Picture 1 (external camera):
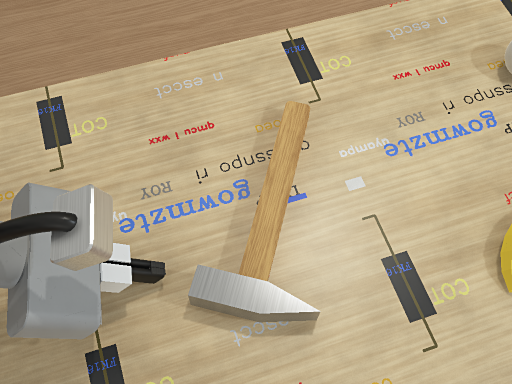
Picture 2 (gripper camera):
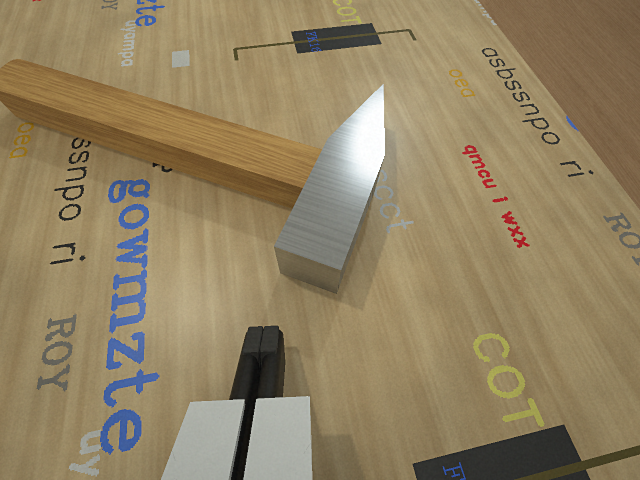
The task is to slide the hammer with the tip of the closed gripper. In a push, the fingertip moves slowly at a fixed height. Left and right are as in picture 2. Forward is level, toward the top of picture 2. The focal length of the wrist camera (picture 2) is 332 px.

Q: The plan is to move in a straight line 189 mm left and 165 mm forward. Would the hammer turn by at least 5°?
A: No.

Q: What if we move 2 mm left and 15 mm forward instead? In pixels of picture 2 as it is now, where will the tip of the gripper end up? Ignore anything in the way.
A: (263, 316)

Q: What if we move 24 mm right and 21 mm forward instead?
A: (319, 302)

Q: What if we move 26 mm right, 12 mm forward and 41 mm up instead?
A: (327, 293)

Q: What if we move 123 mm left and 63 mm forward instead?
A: (41, 224)
